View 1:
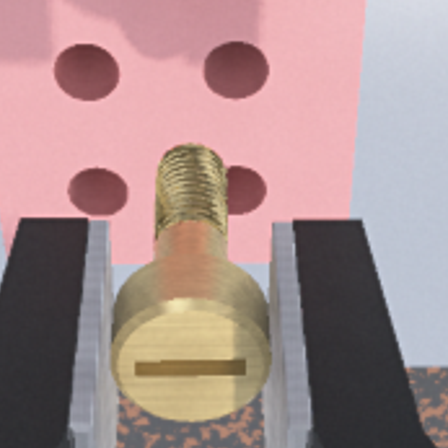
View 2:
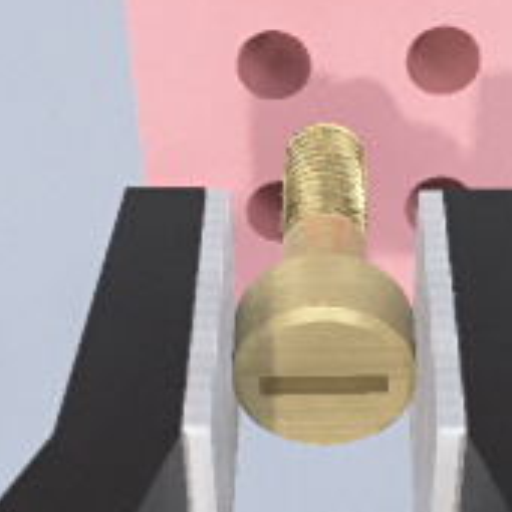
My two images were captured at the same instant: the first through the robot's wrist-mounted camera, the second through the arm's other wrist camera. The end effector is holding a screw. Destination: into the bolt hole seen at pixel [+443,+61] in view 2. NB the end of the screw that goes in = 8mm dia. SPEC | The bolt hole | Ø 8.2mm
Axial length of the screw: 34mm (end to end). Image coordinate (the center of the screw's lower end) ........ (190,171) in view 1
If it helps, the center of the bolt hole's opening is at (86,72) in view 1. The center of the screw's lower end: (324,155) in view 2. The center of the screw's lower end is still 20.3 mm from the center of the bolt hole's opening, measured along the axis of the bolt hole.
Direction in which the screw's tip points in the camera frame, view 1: [0.00, -0.67, 0.74]
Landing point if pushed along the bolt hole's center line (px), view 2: (322,63)
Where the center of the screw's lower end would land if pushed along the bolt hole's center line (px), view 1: (193,72)
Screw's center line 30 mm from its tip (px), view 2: (324,355)
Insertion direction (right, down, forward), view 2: [-0.02, -0.62, 0.79]

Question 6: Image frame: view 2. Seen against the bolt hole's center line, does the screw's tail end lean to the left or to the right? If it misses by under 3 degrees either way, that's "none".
none

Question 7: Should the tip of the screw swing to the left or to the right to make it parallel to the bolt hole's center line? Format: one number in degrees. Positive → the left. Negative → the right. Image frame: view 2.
1
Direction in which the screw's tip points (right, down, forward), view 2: [0.00, -0.67, 0.74]
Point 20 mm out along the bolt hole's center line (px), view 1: (74,170)
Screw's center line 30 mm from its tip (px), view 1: (190,342)

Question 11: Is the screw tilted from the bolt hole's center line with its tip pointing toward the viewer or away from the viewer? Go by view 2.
Toward

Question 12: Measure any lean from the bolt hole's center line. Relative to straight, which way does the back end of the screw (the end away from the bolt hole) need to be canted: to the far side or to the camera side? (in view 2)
Camera side

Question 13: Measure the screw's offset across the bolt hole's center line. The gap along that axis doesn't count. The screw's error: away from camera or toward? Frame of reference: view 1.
Toward the camera.

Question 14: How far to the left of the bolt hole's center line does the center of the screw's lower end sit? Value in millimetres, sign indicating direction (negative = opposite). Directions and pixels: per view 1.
-13.1

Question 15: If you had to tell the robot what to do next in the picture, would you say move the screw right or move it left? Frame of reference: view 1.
I'd say move it left.

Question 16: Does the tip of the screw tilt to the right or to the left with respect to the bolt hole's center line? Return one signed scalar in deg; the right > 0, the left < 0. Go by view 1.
0
